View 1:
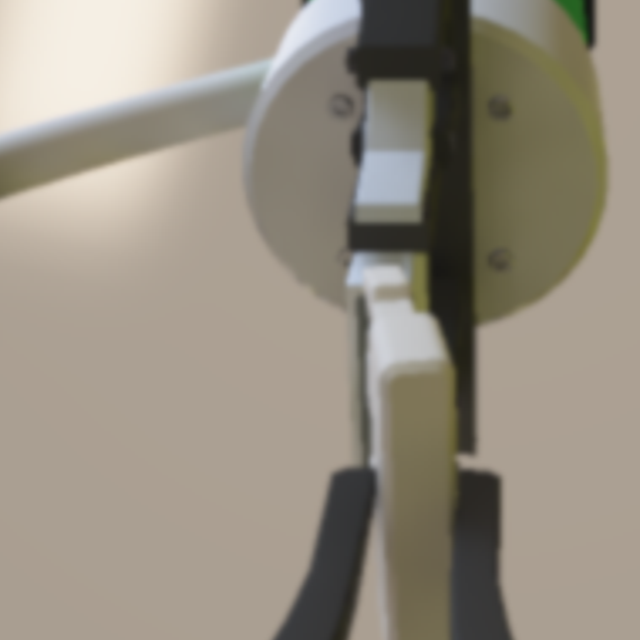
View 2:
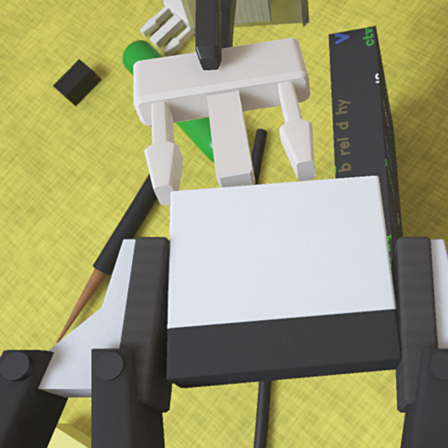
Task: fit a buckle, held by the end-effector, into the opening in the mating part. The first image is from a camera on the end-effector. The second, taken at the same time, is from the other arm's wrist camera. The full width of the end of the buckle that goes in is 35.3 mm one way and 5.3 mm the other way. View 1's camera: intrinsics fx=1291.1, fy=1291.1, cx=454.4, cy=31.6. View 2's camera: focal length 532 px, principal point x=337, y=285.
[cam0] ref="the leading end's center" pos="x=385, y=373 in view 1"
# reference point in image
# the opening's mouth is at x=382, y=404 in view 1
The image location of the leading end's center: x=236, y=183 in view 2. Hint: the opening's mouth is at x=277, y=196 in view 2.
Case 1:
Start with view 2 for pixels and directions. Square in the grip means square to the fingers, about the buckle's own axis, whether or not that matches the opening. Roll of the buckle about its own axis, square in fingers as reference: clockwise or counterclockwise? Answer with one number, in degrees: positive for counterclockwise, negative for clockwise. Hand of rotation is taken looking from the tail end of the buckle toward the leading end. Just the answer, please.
1
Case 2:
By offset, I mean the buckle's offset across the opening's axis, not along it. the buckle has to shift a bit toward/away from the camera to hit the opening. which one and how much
toward, 2.2 mm
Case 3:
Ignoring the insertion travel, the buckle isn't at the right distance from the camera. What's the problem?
It's too far from the camera.
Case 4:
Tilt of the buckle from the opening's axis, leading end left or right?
Right
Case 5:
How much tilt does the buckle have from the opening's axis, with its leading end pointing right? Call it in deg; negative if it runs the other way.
5
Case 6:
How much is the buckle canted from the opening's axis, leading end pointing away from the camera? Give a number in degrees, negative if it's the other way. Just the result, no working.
-13
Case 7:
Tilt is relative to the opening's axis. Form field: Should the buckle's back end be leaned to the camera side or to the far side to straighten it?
The back end should be leaned 13° to the camera side.
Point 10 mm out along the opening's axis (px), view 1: x=374, y=445
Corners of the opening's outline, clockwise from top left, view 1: x=355, y=293, x=401, y=293, x=407, y=510, x=363, y=509
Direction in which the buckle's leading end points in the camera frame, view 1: [-0.15, -0.18, 0.97]
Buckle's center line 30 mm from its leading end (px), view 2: x=223, y=89
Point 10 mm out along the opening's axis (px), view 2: x=275, y=153
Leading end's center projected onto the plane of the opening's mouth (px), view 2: x=237, y=202
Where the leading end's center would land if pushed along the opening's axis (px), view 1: x=389, y=356
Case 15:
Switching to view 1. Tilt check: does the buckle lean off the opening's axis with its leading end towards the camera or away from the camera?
Away
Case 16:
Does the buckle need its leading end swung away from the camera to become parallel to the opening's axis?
No
